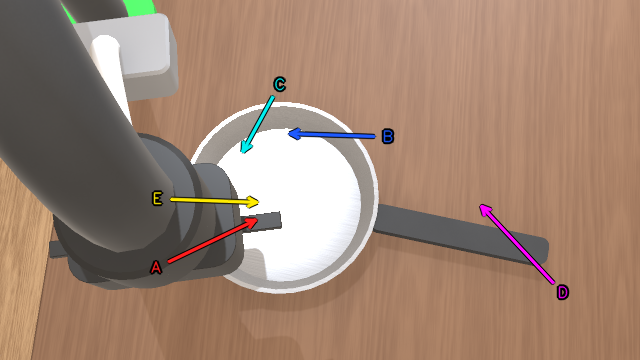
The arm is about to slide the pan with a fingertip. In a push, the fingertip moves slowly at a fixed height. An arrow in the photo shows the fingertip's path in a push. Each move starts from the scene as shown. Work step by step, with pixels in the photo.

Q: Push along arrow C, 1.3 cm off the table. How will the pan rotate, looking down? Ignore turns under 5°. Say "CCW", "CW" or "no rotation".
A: Center of mass: (295, 204)
Path: (272, 97) to (243, 151)
Looking along the push, its line passes 6.1 cm right of the center of mass.
Pushing on the right turns it counterclockwise.
Answer: CCW

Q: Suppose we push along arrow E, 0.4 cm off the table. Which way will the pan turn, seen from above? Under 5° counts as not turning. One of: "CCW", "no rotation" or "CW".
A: Center of mass: (295, 204)
Path: (171, 199) to (256, 202)
Looking along the push, its line passes 0.2 cm left of the center of mass.
That leaves almost no lever to turn it.
Answer: no rotation

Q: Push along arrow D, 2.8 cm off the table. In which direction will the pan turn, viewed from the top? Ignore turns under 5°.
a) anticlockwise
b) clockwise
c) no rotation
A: Center of mass: (295, 204)
Path: (552, 282) to (481, 206)
Looking along the push, its line passes 11.3 cm right of the center of mass.
Pushing on the right turns it counterclockwise.
Answer: a

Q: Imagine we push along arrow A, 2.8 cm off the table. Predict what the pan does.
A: Center of mass: (295, 204)
Path: (169, 261) to (255, 220)
Looking along the push, its line passes 0.1 cm right of the center of mass.
That leaves almost no lever to turn it.
Answer: It slides along with almost no turn.
